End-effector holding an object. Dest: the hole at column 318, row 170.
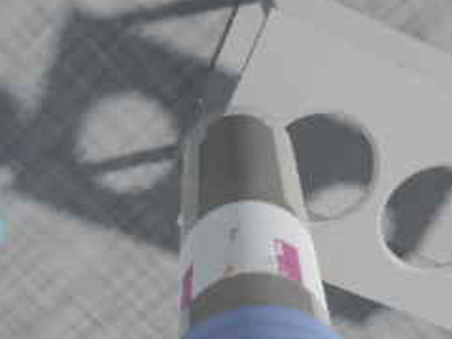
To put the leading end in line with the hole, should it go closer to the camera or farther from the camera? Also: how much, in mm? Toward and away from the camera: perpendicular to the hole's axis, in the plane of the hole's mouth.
farther, 16 mm
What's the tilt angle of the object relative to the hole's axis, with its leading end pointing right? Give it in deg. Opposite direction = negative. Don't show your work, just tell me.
1
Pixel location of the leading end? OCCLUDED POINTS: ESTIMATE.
x=238, y=157
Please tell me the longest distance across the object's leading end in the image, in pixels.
98 px
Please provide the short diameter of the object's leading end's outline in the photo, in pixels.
94 px
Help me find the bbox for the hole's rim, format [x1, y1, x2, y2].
[262, 114, 374, 223]
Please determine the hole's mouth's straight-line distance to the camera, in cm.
27.8 cm
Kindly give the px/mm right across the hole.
3.8
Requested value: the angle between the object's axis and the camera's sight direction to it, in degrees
20°
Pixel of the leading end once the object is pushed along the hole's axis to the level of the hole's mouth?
x=234, y=135
